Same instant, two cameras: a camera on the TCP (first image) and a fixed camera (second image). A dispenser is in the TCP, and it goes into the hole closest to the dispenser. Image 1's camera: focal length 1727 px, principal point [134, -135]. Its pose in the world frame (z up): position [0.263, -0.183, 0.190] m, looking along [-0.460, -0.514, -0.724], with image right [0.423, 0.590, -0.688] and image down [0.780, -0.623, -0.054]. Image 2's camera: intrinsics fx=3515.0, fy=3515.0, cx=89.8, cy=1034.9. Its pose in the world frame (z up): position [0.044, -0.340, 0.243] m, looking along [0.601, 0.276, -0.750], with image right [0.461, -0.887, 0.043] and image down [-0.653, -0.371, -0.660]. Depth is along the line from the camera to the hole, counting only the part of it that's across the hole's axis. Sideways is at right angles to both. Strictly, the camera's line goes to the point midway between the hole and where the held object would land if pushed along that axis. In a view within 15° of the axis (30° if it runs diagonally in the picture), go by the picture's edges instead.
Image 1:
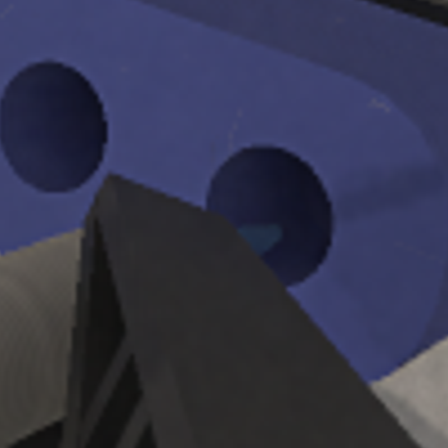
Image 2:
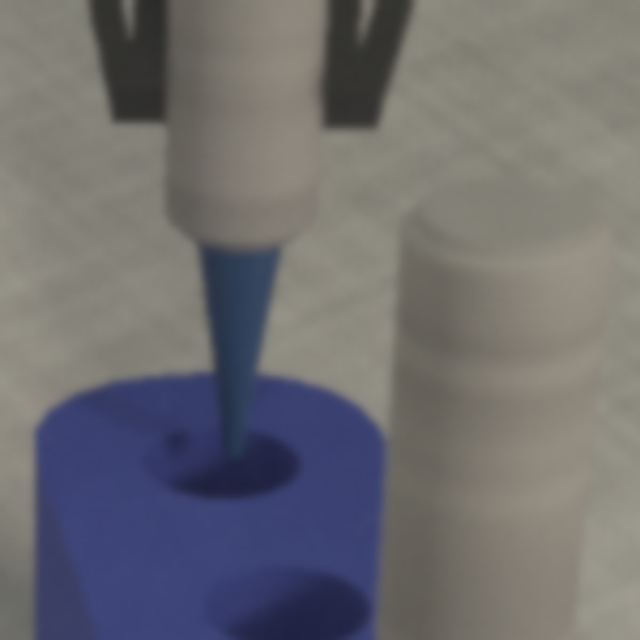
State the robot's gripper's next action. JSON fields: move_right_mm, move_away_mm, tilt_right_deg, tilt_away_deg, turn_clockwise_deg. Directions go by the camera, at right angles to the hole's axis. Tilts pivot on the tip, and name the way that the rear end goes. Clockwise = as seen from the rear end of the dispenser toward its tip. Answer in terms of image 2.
{"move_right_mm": -0.8, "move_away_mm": -1.1, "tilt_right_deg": 0, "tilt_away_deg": 0, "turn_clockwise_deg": 0}
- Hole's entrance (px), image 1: [268, 216]
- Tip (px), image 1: [274, 232]
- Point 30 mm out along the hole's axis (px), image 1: [57, 299]
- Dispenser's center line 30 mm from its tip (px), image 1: [66, 321]
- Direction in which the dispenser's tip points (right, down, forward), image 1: [0.51, 0.00, 0.86]
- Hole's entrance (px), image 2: [221, 462]
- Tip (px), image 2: [232, 453]
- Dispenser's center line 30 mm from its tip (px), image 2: [246, 43]
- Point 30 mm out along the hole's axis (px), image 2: [234, 52]
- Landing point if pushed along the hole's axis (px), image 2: [232, 455]
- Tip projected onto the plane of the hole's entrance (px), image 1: [275, 232]
